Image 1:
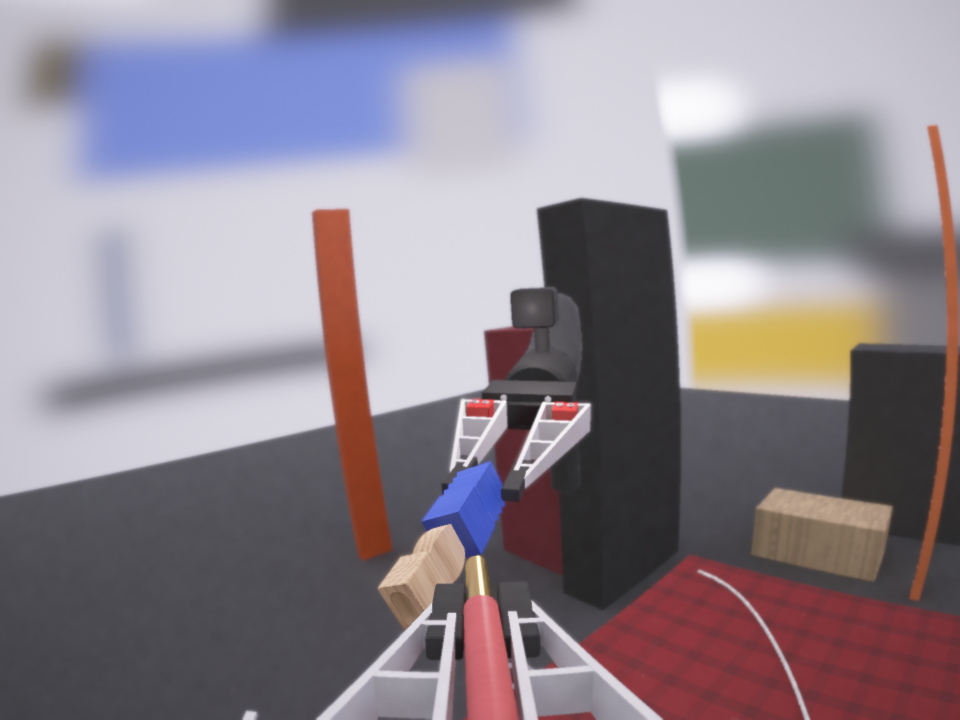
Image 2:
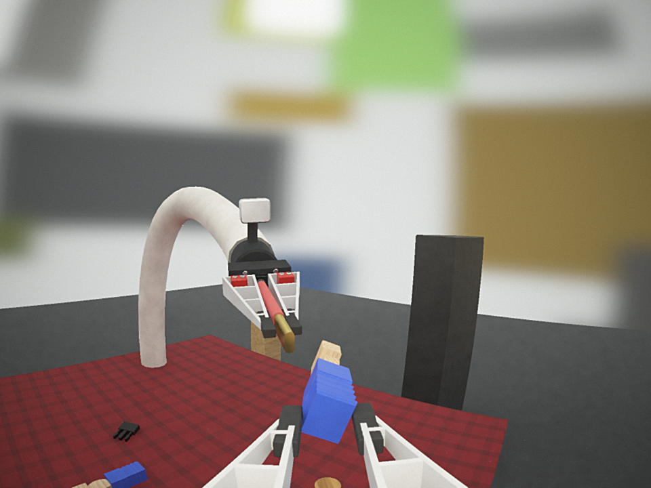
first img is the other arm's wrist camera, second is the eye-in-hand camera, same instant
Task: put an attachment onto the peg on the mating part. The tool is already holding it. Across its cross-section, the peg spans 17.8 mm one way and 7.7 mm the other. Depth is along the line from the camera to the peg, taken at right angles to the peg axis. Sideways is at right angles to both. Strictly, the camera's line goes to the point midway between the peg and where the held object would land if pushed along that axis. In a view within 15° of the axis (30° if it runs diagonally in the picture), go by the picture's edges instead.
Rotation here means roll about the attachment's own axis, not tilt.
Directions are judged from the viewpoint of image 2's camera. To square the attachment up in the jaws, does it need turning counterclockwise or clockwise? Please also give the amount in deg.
23° counterclockwise
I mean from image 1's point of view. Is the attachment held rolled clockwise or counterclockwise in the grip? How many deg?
23° counterclockwise
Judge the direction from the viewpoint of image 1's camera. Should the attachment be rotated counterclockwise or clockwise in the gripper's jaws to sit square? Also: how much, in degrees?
23° clockwise
